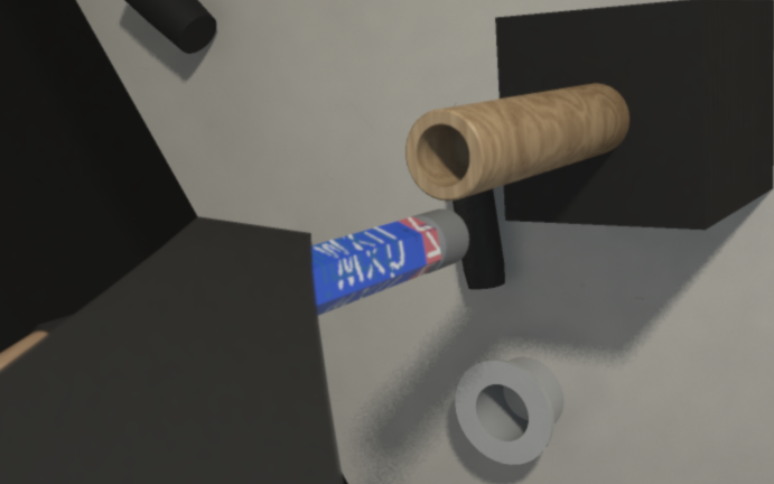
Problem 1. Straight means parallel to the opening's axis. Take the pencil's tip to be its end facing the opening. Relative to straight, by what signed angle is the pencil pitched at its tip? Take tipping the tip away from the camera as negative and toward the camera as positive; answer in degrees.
-2°
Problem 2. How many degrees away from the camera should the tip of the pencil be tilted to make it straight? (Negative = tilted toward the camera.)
-2°
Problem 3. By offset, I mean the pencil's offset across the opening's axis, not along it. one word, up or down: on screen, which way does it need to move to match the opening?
up
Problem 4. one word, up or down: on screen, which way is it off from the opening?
down
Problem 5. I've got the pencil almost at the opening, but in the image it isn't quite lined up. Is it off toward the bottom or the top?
bottom
